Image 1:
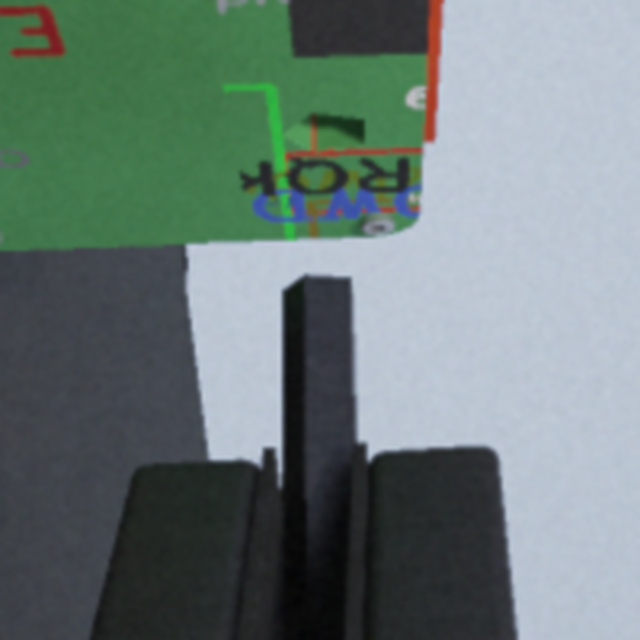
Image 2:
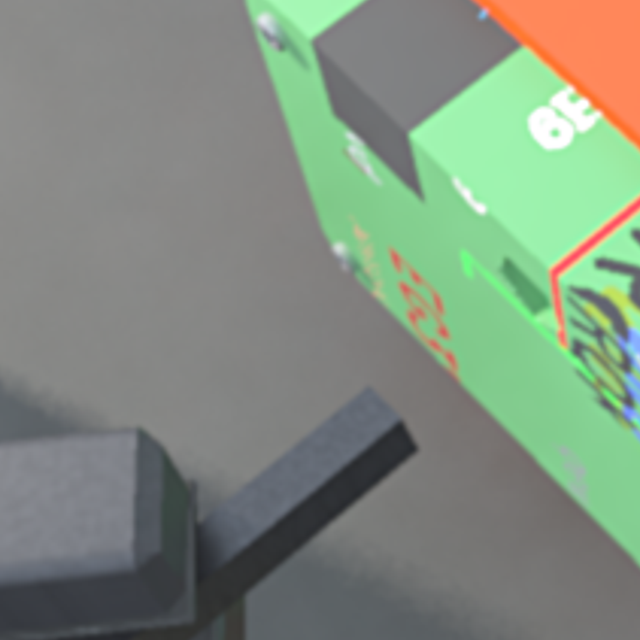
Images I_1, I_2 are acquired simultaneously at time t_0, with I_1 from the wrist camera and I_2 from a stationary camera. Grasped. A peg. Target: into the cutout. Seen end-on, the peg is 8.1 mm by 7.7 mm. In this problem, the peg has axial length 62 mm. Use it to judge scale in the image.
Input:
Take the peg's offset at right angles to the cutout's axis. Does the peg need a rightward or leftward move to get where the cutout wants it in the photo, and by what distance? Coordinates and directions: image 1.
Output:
Rightward, 1 mm

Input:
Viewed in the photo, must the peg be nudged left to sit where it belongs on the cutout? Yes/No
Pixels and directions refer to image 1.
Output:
No
